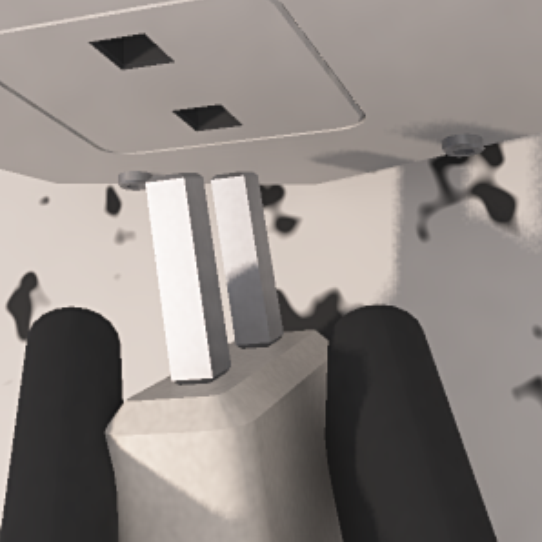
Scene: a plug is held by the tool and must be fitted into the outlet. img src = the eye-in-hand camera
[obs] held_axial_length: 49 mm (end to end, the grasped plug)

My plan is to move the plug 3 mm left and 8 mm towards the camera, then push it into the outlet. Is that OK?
No. Tilt the plug's tail end 7° left and 14° towards the camera, pivoting on its tip. Then make that move, and push it straight in.
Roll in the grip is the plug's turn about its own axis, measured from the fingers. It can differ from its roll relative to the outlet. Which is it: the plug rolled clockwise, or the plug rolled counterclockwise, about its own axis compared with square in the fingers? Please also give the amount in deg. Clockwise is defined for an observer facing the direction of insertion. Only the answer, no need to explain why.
20° counterclockwise
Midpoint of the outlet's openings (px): (173, 87)
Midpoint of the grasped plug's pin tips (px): (206, 173)
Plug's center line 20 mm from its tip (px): (236, 371)
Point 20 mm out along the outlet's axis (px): (177, 284)
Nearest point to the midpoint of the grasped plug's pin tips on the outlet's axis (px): (174, 154)
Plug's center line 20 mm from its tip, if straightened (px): (214, 373)
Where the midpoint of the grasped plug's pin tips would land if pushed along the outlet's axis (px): (204, 110)
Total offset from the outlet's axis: 8 mm
